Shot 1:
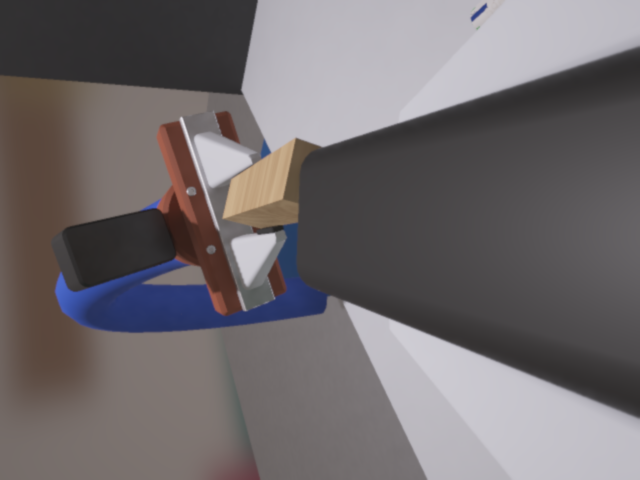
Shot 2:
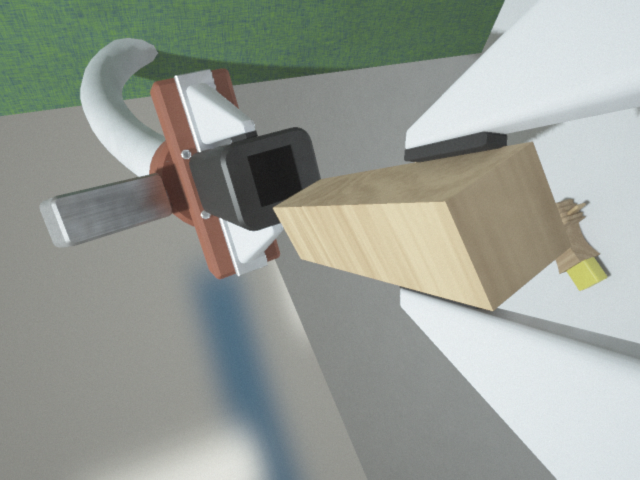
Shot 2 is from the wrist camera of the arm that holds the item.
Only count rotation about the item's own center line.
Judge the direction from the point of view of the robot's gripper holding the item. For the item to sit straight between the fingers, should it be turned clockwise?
Yes
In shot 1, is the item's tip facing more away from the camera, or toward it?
Toward
